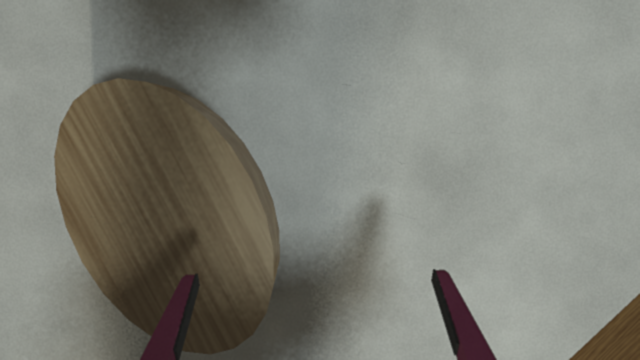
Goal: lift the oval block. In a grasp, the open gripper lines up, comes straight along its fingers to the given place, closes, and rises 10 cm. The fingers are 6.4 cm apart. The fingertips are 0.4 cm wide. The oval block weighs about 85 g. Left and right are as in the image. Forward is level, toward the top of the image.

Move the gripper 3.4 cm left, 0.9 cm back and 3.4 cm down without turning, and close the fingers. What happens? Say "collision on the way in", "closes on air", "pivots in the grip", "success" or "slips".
collision on the way in

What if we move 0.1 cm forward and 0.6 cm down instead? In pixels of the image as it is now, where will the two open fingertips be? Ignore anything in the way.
(203, 267) and (426, 263)

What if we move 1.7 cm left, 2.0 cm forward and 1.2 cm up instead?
(115, 214) and (378, 209)
